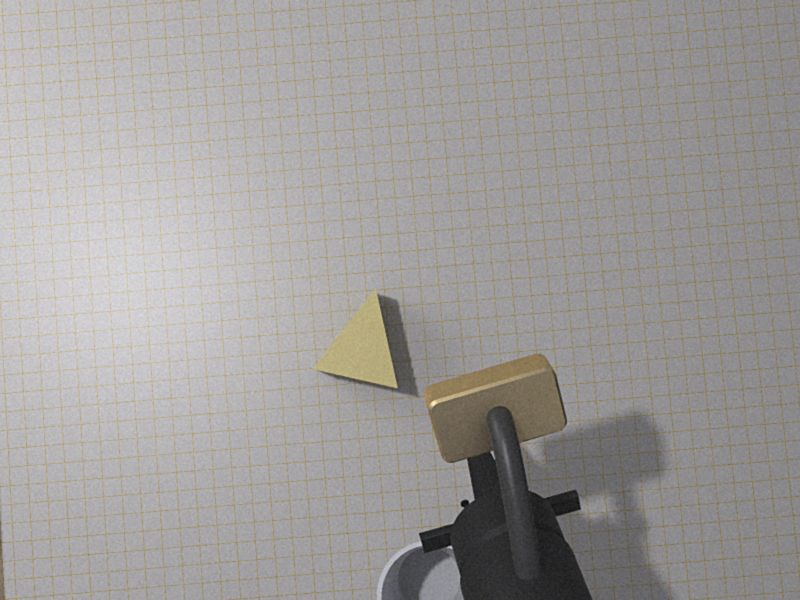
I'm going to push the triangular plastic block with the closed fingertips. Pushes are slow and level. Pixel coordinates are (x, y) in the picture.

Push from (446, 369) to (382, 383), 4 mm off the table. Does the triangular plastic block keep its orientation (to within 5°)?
No
